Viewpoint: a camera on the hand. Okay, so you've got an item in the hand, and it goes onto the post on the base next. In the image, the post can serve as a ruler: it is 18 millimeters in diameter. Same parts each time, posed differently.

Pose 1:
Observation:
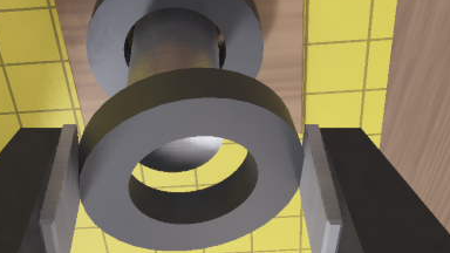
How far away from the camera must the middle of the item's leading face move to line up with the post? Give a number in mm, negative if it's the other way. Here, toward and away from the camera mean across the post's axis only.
-0.4
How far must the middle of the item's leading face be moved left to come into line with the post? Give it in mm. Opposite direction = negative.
2.8
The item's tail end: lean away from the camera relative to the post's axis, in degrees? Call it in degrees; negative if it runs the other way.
5
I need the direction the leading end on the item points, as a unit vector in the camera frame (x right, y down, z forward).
[-0.14, -0.65, 0.74]
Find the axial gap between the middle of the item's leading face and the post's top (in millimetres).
3.7

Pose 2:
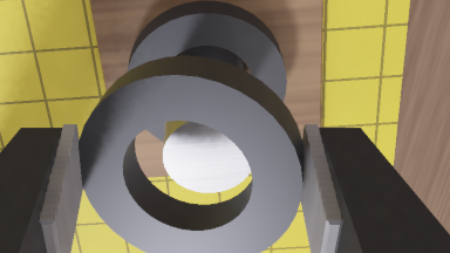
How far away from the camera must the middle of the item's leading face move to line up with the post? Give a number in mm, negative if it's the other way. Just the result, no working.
9.5
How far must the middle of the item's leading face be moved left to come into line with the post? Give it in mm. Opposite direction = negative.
-2.5
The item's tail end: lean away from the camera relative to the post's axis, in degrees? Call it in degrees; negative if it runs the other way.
-3
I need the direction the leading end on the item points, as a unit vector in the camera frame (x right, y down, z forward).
[0.20, -0.46, 0.86]
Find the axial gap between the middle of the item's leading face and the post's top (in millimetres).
11.9

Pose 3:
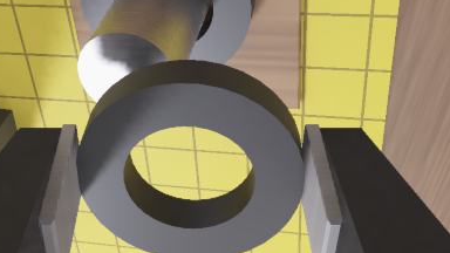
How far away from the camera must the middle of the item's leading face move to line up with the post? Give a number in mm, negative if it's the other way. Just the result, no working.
-3.7
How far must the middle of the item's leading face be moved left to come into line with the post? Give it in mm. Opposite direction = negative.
15.3
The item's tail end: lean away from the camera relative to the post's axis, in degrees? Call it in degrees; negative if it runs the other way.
-6
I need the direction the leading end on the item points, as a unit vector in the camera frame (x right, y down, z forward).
[0.07, -0.54, 0.84]
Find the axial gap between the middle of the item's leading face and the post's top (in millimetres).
7.8

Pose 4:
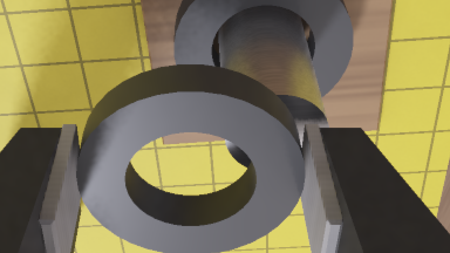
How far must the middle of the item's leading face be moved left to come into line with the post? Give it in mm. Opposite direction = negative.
-14.9
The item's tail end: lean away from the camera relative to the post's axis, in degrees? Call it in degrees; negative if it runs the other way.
0
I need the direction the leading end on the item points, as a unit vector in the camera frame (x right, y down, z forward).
[0.00, -0.61, 0.79]
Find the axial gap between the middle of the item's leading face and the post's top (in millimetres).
3.0

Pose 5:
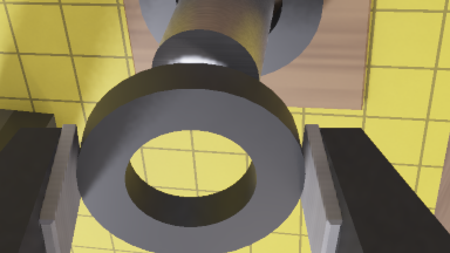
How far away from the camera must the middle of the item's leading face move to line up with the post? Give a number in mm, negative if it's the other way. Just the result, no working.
-12.3
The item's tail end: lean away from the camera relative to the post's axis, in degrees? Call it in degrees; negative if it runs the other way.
-3
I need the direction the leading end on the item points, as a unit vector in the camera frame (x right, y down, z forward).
[0.00, -0.59, 0.81]
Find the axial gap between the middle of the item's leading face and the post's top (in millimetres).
4.9

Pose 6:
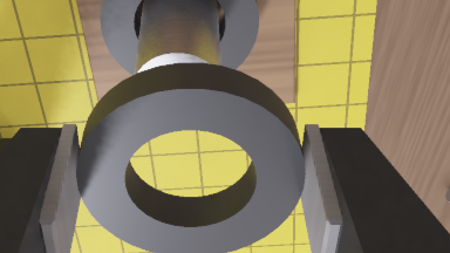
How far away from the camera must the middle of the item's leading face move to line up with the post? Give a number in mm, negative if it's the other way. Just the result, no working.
2.2
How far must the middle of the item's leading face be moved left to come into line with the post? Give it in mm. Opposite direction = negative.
2.5
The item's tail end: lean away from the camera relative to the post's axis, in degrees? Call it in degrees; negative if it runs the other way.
0
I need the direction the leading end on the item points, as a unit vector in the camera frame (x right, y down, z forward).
[0.00, -0.59, 0.81]
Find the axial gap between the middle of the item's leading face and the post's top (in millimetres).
20.7

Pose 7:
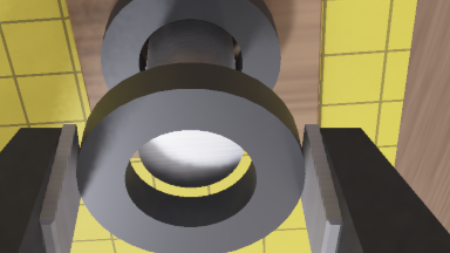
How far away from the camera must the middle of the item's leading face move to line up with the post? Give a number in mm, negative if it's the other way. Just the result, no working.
0.0
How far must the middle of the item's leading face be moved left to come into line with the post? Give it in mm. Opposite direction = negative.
0.0
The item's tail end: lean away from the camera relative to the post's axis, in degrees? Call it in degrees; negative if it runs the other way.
0
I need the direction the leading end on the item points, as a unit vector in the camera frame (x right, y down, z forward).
[0.00, -0.59, 0.81]
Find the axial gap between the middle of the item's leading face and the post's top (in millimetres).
0.6
